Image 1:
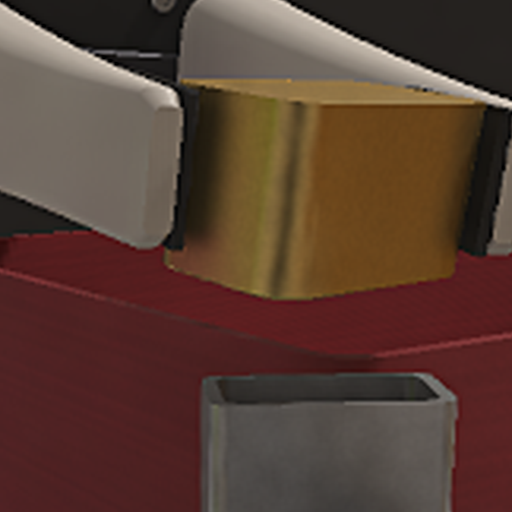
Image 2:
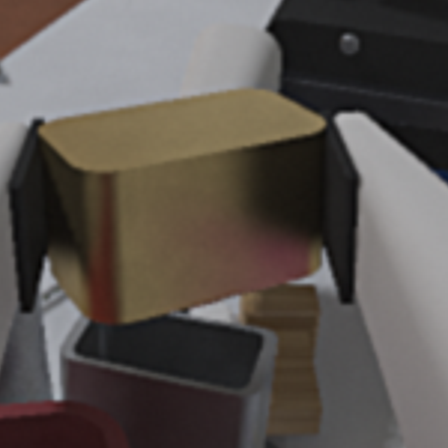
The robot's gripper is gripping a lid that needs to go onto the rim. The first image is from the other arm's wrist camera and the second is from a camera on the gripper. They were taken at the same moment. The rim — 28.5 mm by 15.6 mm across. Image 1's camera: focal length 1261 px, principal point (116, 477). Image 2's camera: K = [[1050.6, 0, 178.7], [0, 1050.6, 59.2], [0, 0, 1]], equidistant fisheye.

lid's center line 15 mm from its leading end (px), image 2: (182, 162)
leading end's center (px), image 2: (185, 268)
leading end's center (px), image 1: (311, 268)

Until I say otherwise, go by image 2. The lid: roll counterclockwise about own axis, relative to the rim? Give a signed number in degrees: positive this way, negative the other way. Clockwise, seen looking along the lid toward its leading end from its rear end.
40
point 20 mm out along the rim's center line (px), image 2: (176, 223)
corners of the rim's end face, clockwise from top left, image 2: (92, 294), (280, 331), (257, 398), (54, 355)

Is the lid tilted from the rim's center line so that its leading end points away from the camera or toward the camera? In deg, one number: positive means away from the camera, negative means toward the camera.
-6

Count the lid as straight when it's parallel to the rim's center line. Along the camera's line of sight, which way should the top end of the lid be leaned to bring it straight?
Toward the camera
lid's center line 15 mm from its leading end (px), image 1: (329, 137)
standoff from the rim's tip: 0.014 m

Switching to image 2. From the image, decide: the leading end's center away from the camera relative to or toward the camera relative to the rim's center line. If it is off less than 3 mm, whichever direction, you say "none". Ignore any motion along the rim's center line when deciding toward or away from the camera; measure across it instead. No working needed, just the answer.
none
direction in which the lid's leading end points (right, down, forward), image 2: [0.03, 0.96, 0.27]
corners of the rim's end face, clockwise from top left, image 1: (200, 376), (428, 372), (462, 402), (210, 406)

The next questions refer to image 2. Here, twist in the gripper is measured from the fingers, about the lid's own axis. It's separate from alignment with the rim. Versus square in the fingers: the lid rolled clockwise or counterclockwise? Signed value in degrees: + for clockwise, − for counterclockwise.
-24
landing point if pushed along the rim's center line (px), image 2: (180, 351)

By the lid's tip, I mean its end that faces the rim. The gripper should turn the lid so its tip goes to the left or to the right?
So the tip goes to the left.

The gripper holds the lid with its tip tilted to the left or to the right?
The tip is tilted to the right.
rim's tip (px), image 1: (324, 388)
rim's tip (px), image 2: (170, 344)
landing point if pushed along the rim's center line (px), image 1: (307, 386)

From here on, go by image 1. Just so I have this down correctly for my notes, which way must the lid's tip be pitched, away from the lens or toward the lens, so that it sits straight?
Toward

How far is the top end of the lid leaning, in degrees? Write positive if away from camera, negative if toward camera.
-4°
